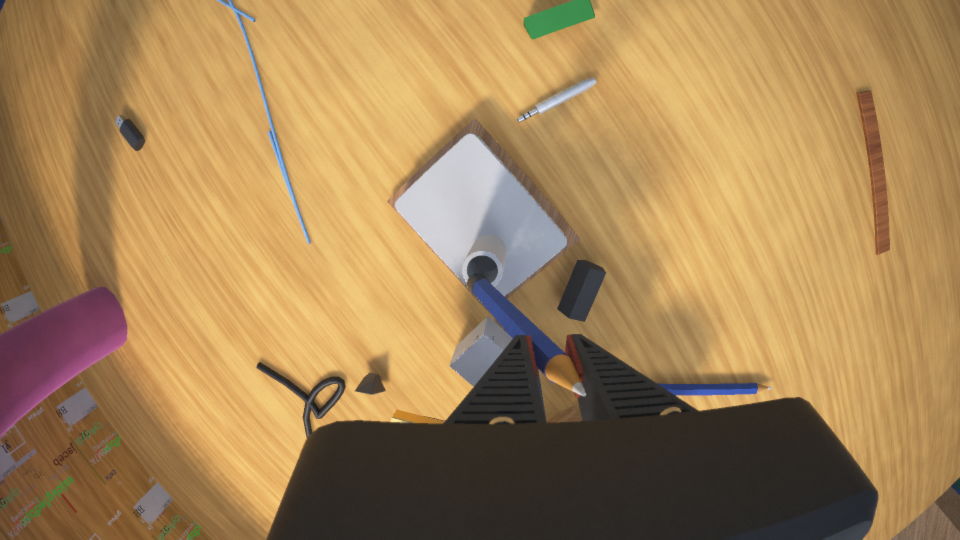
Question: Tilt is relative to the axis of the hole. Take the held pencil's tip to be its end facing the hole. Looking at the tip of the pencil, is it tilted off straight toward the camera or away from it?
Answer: Away
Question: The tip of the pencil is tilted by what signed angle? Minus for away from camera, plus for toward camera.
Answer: -9°
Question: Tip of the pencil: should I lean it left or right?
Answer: Right.
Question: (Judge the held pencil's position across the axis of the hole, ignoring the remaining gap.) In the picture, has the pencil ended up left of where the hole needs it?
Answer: Yes
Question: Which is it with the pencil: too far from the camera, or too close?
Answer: Too far from the camera, 6.1 mm.
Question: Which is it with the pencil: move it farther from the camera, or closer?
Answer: Move it closer to the camera, 6.1 mm.
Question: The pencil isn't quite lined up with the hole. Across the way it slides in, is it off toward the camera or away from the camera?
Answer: away
